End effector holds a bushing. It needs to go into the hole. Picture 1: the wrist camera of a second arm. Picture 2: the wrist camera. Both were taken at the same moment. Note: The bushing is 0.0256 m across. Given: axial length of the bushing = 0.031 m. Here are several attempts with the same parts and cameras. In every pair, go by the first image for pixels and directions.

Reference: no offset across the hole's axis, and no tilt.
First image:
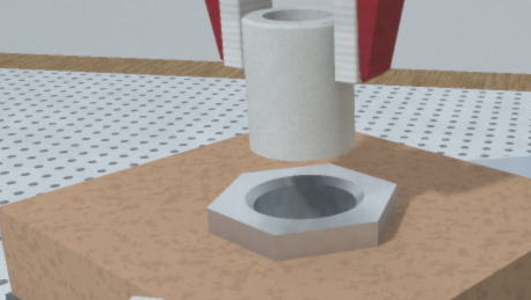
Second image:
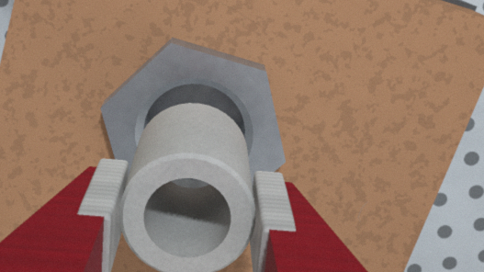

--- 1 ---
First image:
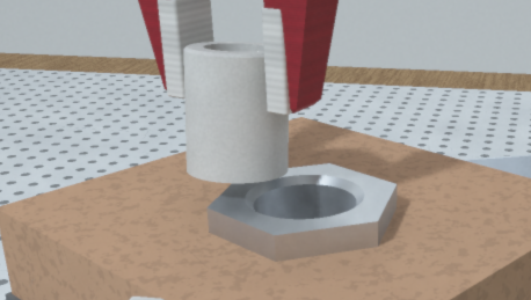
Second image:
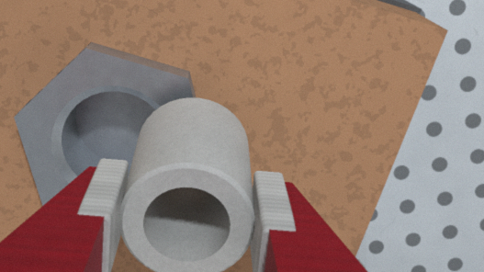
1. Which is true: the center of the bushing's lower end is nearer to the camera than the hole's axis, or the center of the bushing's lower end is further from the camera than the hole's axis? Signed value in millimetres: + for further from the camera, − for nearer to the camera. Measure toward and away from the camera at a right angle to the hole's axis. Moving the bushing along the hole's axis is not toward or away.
9
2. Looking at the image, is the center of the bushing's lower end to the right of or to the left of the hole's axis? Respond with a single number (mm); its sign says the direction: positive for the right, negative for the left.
-16
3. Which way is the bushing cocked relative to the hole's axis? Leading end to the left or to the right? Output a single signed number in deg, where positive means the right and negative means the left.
-4
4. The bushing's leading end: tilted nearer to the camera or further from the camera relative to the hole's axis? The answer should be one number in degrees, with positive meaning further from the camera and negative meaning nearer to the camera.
-5
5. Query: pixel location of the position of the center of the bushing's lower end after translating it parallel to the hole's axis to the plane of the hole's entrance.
[238, 185]
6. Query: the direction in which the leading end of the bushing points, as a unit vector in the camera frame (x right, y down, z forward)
[-0.04, 0.95, 0.30]
